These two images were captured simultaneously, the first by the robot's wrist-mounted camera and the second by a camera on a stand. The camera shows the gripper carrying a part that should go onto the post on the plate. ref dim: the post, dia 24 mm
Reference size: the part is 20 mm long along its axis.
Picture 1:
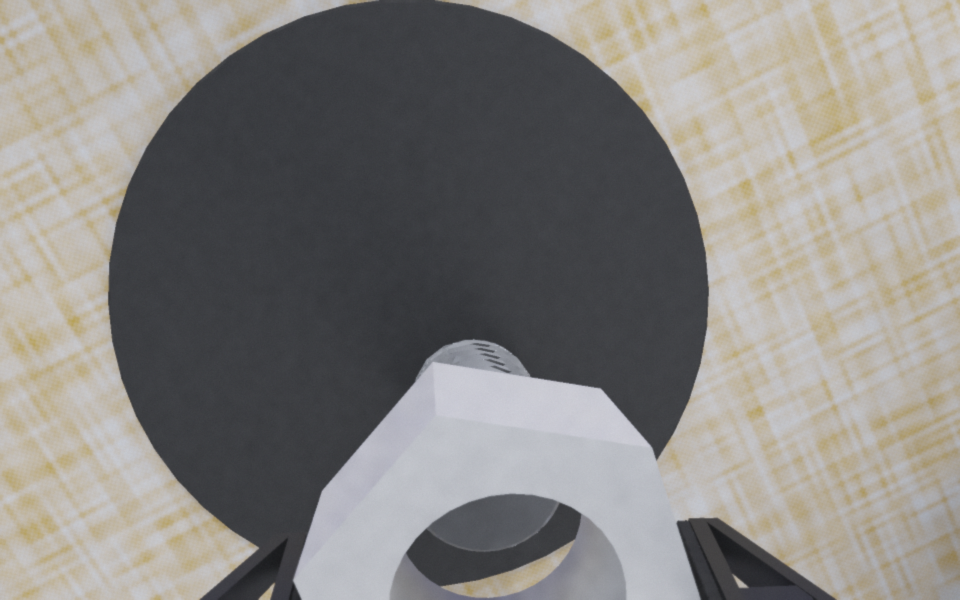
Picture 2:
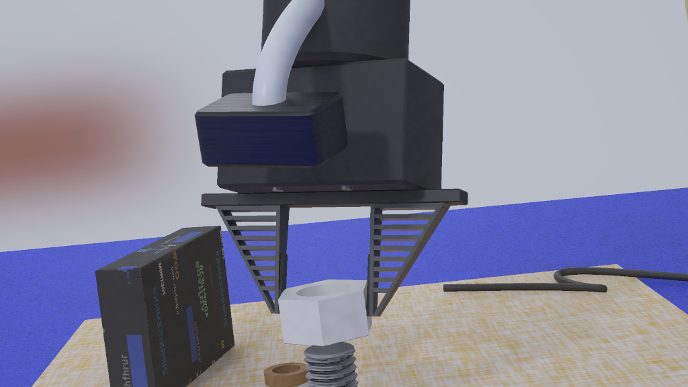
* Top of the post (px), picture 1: (486, 479)
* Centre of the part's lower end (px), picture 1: (489, 512)
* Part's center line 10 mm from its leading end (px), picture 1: (498, 552)
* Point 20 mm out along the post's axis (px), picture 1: (498, 555)
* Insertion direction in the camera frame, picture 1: [-0.06, -0.17, 0.98]
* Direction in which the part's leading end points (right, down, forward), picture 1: [-0.08, -0.17, 0.98]
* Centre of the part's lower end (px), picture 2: (328, 333)
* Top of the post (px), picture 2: (328, 348)
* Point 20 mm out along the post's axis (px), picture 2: (324, 305)
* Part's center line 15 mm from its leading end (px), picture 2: (324, 301)
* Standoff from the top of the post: 7 mm
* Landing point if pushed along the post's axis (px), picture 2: (330, 347)
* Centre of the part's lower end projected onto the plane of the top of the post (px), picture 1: (486, 490)
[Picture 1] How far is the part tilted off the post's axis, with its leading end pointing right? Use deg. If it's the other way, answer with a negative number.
-1.4
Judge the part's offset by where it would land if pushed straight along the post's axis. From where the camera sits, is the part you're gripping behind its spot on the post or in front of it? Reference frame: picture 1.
Behind
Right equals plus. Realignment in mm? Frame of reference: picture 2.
-1 mm
